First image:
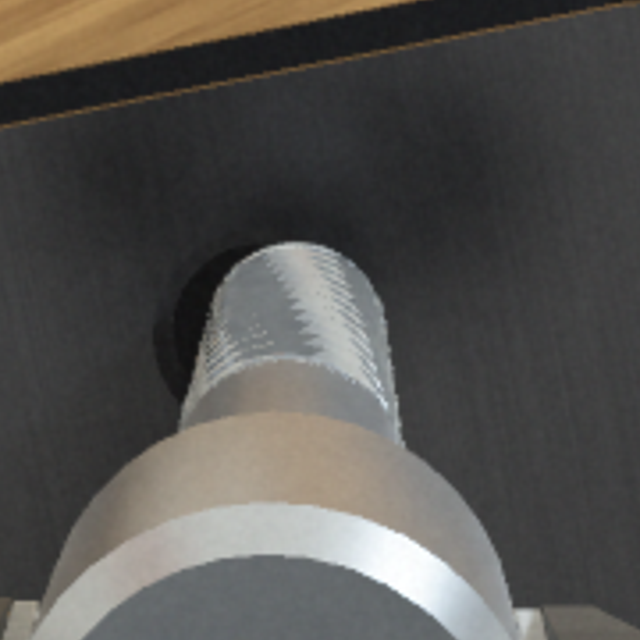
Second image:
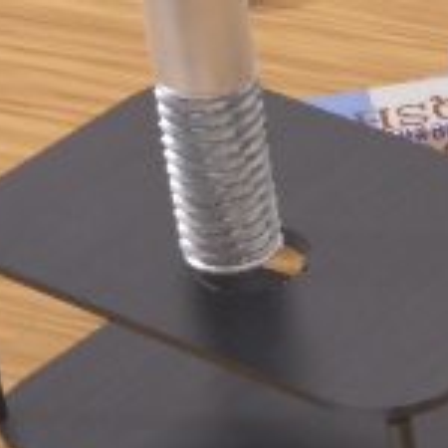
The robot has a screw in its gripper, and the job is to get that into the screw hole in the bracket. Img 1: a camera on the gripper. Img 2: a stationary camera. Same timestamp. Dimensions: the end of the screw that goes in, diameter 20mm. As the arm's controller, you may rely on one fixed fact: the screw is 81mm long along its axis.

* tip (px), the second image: (232, 248)
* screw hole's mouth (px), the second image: (251, 258)
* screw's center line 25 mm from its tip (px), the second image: (214, 135)
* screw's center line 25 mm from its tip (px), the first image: (291, 410)

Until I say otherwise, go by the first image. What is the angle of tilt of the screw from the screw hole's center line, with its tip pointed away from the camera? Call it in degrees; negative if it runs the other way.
0
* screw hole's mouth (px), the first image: (261, 335)

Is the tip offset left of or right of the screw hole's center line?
right

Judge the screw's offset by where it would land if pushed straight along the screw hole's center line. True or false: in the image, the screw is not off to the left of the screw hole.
True
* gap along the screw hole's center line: 1.3 mm
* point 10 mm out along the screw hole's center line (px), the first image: (259, 366)
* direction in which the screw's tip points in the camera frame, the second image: [0.03, 0.72, 0.69]

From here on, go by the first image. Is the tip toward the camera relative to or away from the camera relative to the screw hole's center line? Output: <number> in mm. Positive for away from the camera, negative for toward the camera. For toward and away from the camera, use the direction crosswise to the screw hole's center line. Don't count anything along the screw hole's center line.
-1.6

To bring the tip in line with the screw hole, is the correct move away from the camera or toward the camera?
away

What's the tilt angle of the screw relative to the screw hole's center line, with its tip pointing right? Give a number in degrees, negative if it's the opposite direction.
1

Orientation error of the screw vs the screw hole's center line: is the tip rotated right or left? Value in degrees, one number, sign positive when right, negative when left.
1
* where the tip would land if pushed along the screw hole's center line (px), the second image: (233, 254)
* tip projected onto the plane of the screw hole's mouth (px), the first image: (296, 322)
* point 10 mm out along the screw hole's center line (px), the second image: (243, 213)
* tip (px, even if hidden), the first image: (296, 326)

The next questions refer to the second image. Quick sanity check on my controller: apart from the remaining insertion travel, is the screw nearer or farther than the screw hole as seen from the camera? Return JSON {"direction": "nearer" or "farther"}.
{"direction": "farther"}

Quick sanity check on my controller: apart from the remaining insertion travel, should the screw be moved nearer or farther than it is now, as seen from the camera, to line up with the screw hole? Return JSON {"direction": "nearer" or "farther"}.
{"direction": "nearer"}

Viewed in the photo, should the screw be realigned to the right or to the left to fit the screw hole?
Right

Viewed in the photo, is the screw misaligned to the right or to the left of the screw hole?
Left
